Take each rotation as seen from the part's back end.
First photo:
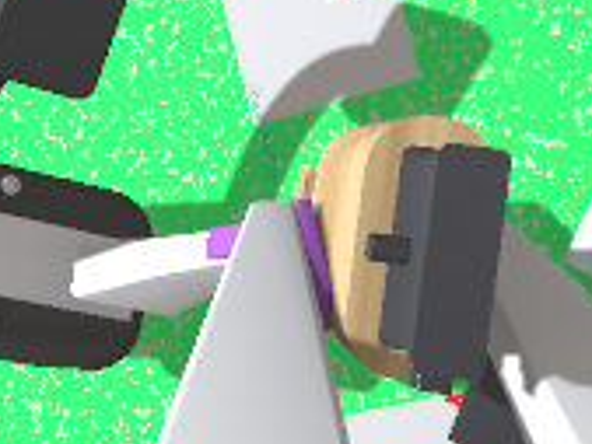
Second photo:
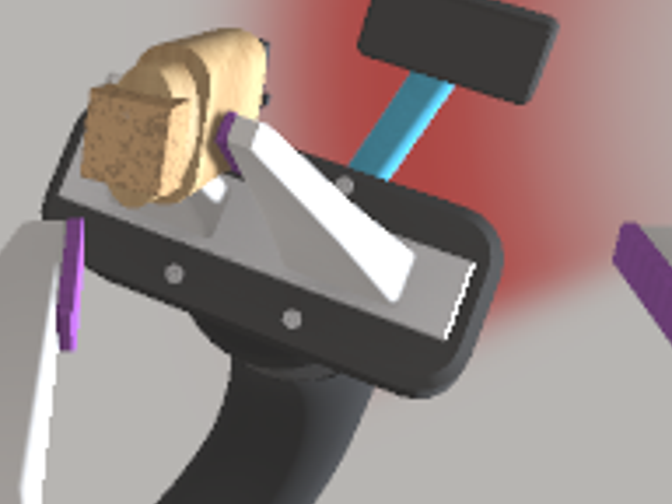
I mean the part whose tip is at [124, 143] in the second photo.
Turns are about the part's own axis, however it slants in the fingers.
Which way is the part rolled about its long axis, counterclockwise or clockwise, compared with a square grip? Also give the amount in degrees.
clockwise, 6 degrees

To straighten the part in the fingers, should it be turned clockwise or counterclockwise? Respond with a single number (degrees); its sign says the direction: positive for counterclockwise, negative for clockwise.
6

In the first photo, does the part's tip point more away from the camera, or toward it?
away

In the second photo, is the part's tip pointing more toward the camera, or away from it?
toward
